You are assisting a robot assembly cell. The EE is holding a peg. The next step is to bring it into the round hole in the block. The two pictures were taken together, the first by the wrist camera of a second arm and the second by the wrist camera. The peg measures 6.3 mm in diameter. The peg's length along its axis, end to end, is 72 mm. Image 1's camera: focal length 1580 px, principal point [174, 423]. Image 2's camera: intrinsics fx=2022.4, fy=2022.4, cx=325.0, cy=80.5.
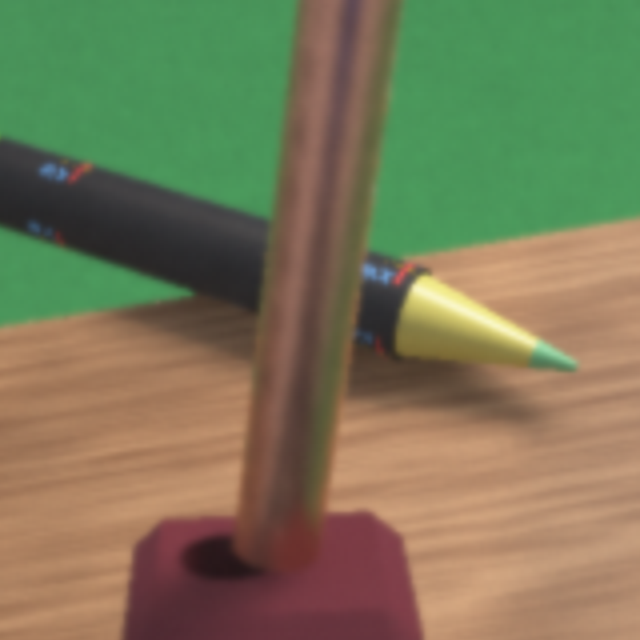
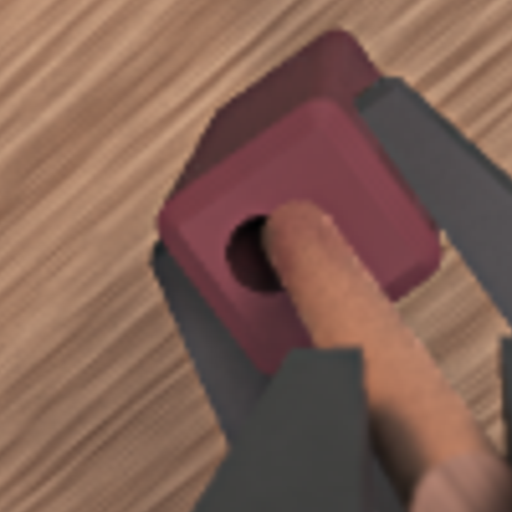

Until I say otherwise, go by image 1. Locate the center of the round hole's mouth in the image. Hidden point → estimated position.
[229, 556]
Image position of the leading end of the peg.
[276, 546]
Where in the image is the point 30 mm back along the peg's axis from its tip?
[331, 142]
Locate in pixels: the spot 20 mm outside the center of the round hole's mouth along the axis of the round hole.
[215, 289]
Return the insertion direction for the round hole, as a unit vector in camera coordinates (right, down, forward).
[0.06, 0.92, 0.38]
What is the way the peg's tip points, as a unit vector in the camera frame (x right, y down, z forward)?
[-0.08, 0.88, 0.47]
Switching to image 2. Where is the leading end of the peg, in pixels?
[298, 236]
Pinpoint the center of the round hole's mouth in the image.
[266, 254]
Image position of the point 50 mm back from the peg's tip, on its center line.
[397, 394]
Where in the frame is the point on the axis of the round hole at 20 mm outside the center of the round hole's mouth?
[251, 310]
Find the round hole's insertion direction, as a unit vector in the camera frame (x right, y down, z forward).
[0.03, -0.14, 0.99]
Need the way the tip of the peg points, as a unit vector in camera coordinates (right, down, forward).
[-0.14, -0.13, 0.98]
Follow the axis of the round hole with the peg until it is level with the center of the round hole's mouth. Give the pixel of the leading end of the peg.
[298, 234]
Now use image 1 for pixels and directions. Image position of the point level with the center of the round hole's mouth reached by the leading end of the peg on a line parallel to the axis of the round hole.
[276, 555]
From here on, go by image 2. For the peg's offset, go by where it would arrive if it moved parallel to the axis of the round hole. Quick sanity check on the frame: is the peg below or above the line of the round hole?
Above
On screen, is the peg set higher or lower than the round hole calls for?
higher
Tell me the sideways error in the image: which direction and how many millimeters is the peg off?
Right, 2.8 mm
